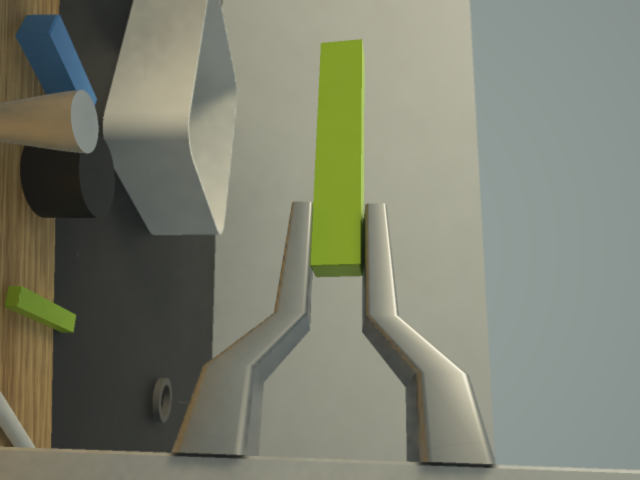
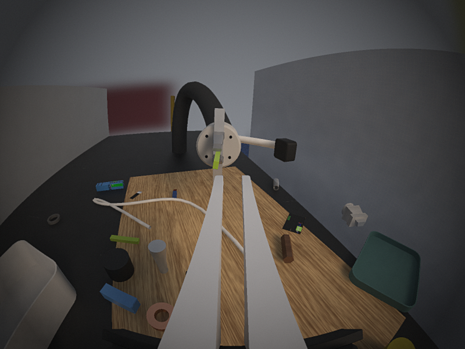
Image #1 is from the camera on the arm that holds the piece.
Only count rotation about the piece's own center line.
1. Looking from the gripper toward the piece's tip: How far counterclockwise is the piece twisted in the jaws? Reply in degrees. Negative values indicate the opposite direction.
+8
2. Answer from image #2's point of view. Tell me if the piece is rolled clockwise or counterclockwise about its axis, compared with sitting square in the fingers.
clockwise
